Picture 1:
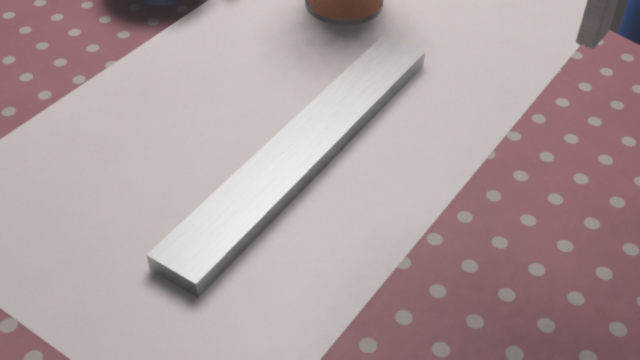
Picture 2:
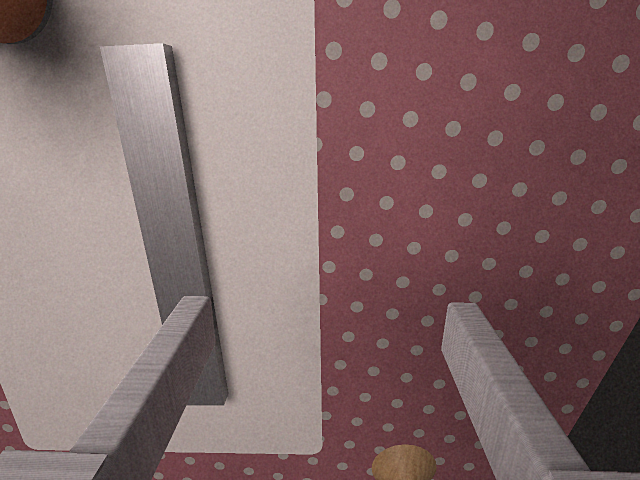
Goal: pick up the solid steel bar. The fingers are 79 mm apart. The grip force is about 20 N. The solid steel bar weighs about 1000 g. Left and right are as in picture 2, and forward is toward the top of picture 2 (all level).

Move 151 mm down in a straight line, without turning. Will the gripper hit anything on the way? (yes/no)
yes
